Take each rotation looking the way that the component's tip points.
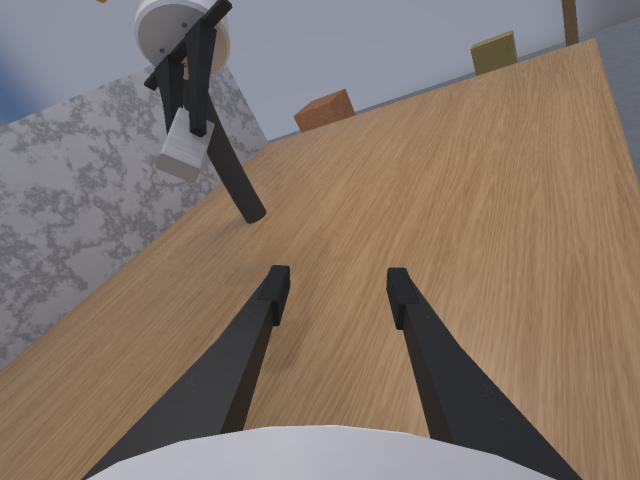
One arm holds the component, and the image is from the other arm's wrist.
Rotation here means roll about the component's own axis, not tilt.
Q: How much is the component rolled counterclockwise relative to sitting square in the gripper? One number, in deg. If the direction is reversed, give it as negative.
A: -18
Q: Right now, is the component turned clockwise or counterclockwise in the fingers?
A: Clockwise
